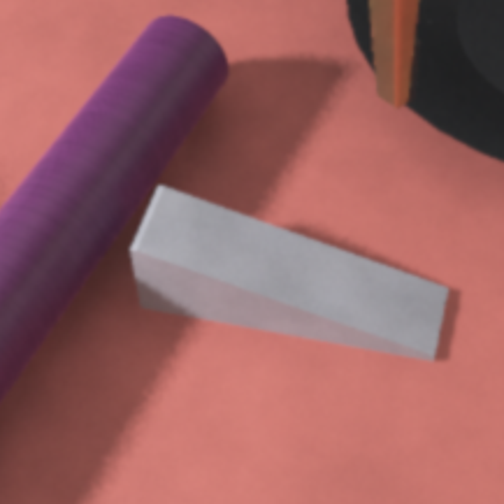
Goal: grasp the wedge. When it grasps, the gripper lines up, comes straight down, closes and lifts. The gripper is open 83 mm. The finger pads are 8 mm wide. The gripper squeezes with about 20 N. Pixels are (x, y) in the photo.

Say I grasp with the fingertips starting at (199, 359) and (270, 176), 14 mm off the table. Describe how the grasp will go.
It's held firmly, and lifts cleanly.
